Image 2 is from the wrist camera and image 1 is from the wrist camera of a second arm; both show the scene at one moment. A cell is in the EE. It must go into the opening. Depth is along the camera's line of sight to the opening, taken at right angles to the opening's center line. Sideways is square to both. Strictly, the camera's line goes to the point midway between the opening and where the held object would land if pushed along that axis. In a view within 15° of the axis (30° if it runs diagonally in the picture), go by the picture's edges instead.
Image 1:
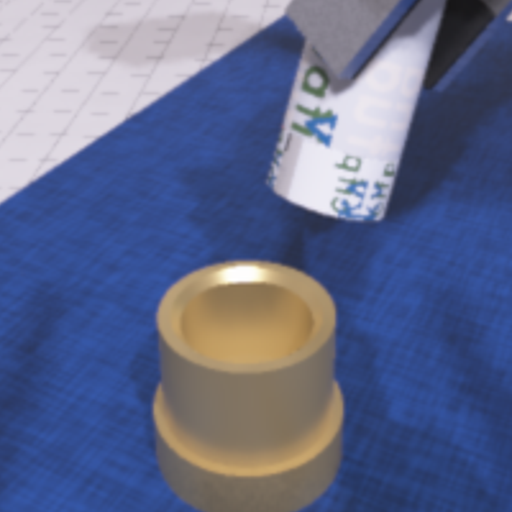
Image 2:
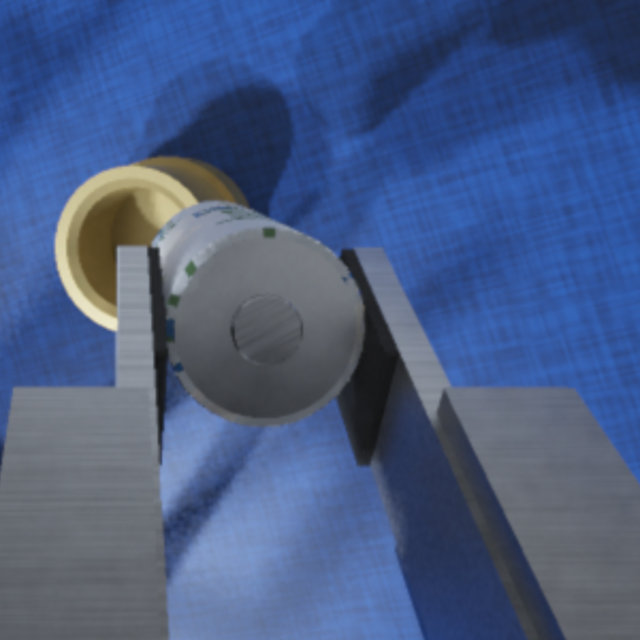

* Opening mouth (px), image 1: x=246, y=311
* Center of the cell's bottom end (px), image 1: x=324, y=199
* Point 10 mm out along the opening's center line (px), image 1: x=245, y=271
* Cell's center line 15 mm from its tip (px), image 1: x=343, y=133
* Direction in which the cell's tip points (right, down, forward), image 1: [-0.26, 0.96, 0.10]
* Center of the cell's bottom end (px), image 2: x=215, y=268
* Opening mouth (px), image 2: x=131, y=250
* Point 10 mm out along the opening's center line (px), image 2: x=115, y=255
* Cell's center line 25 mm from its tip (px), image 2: x=235, y=292
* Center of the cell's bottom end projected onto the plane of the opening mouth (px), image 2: x=235, y=257
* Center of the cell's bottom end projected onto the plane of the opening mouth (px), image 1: x=323, y=267
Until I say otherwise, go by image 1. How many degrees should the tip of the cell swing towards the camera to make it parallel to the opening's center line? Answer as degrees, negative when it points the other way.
-15
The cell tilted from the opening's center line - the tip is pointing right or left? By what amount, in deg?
15° left
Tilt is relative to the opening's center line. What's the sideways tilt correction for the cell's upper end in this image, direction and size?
Left, 15°
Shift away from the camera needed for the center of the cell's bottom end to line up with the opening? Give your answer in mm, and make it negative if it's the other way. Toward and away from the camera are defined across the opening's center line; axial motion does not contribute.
-16.4
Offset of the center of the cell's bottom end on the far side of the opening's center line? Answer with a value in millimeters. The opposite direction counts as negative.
16.4
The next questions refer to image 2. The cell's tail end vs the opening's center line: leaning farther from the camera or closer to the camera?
Closer
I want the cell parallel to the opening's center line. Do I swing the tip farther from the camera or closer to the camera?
Closer
